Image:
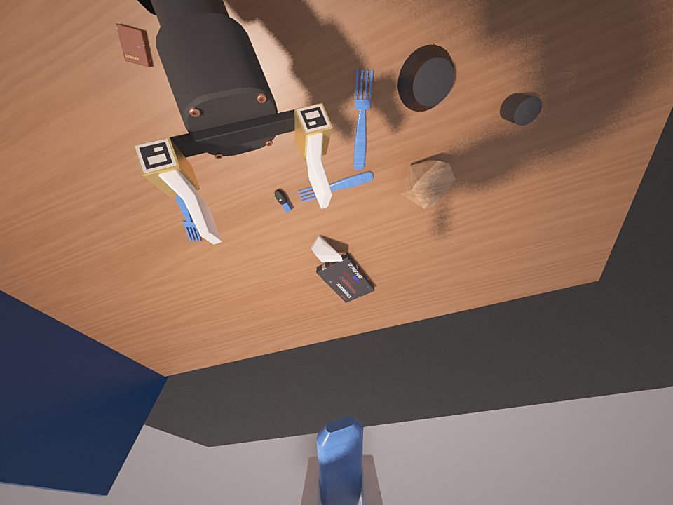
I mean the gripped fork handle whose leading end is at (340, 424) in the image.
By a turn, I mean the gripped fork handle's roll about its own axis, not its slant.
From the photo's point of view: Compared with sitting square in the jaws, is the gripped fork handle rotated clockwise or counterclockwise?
counterclockwise
